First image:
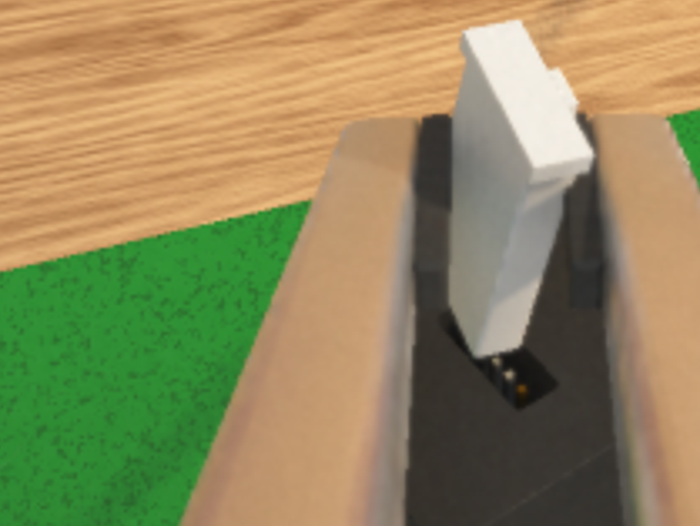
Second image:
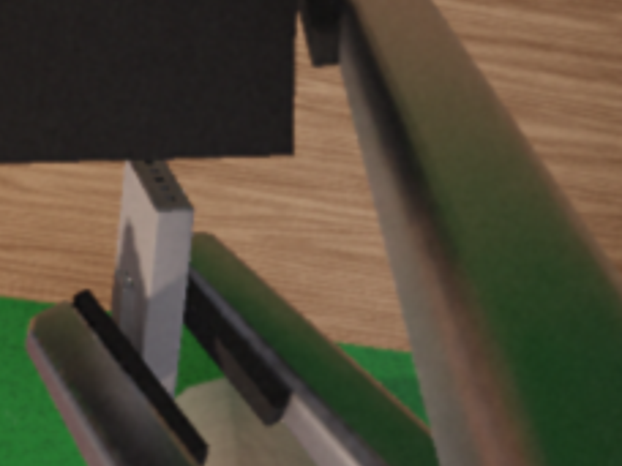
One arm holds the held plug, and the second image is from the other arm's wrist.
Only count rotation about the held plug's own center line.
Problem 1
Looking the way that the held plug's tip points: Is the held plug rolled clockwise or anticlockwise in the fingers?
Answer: Anticlockwise
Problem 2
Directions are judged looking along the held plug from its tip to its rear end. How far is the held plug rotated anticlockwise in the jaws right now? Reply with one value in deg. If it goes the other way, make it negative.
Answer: -22
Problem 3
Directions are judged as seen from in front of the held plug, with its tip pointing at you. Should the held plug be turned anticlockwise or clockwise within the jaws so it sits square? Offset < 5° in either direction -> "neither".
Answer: Anticlockwise
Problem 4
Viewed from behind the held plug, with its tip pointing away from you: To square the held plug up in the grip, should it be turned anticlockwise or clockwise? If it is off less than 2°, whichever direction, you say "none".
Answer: Clockwise
